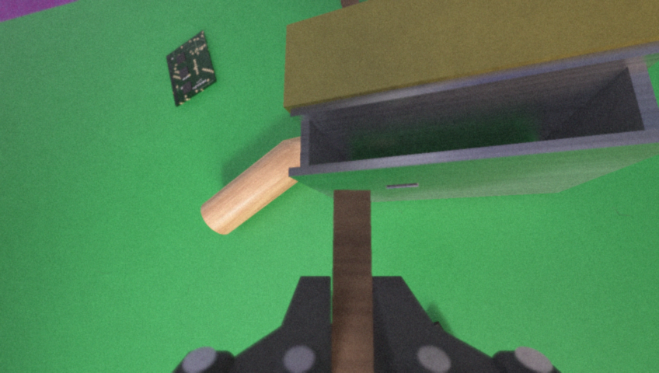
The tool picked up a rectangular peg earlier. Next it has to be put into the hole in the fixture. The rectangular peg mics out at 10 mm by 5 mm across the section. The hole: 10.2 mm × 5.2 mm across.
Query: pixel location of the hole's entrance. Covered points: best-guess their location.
[401, 185]

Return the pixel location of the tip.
[351, 191]

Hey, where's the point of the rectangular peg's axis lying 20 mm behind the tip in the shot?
[351, 265]

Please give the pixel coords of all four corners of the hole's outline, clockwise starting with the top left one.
[385, 185], [416, 183], [417, 186], [387, 188]

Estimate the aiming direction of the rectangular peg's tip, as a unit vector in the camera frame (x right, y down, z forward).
[0.02, -0.98, 0.21]

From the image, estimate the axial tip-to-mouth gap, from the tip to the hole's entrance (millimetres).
5.2

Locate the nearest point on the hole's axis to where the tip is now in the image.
[402, 200]

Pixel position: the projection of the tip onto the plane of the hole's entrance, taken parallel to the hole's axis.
[351, 173]

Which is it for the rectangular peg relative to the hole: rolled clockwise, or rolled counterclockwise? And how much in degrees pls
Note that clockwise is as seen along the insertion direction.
19° clockwise

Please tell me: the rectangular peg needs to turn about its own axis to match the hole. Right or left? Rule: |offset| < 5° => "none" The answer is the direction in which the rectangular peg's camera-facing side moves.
left

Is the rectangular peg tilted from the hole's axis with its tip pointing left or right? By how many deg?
1° right

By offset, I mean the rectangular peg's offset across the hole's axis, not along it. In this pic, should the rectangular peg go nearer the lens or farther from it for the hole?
Farther

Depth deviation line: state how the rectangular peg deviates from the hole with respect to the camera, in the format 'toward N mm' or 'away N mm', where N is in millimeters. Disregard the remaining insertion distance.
toward 19.8 mm

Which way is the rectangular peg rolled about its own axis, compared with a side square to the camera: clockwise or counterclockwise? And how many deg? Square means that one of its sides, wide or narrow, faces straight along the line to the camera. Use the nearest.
5° clockwise
